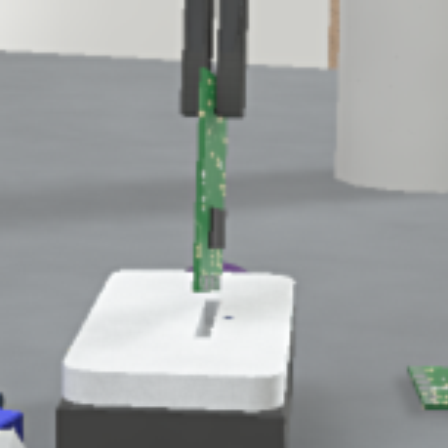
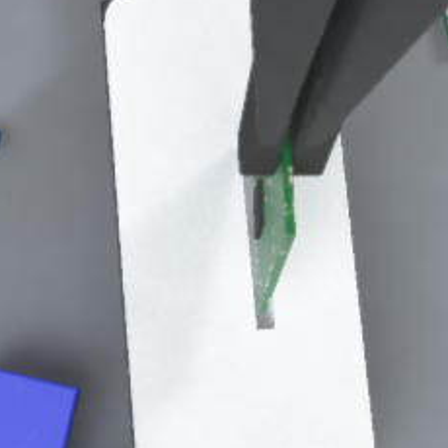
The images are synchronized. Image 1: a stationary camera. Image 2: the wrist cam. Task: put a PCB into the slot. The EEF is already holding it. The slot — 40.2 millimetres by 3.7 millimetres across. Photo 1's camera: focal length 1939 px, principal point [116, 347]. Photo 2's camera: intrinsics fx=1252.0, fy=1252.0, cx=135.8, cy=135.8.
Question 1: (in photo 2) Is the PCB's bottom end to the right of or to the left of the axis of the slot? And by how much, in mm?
left, 0.3 mm
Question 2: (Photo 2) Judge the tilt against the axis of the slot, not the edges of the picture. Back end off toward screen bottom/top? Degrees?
Toward screen top, 11°
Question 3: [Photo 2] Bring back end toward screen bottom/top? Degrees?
Toward screen bottom, 11°
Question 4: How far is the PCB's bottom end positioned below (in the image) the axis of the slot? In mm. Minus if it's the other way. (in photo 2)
-1.1
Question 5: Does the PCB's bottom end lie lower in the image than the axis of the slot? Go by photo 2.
no
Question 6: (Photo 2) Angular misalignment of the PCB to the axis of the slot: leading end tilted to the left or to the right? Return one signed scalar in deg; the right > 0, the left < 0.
1
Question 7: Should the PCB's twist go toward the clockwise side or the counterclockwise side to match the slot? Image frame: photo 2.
counterclockwise
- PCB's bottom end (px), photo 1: [207, 292]
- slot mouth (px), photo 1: [207, 317]
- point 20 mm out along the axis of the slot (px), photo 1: [209, 232]
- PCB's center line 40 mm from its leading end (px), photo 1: [213, 118]
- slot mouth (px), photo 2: [256, 228]
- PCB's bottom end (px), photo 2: [257, 219]
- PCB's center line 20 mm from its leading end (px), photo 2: [267, 184]
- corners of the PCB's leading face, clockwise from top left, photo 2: [250, 130], [258, 130], [265, 313], [257, 313]
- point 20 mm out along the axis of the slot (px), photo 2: [267, 215]
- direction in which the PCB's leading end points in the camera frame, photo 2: [0.00, 0.38, 0.92]
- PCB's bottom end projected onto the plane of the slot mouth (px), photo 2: [254, 223]
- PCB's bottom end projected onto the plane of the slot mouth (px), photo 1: [206, 316]
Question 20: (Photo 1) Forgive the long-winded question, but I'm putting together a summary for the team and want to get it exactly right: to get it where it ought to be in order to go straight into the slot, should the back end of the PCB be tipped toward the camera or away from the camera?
Toward
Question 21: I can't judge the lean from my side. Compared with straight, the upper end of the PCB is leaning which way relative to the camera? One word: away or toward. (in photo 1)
away
